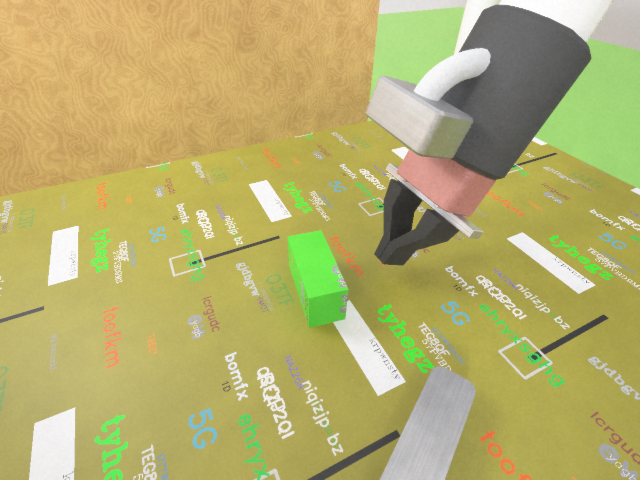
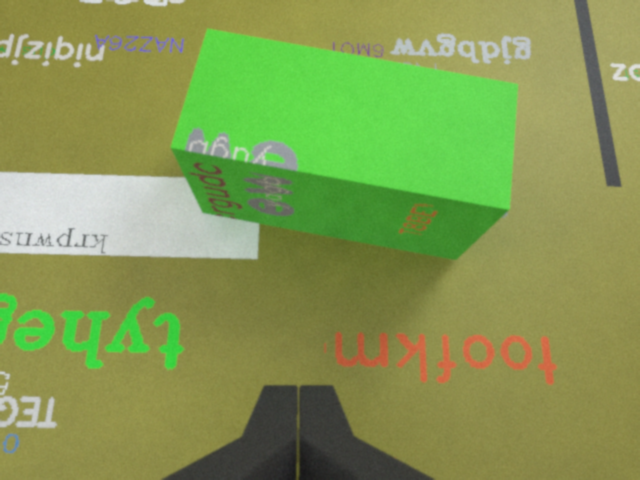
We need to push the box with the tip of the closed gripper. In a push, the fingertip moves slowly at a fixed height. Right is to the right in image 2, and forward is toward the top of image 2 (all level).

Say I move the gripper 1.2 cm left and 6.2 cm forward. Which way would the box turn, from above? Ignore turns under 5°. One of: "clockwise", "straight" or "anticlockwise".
clockwise

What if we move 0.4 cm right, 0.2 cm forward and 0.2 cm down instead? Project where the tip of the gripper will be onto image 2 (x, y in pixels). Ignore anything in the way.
[320, 435]

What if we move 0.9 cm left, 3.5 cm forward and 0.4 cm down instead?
[257, 260]
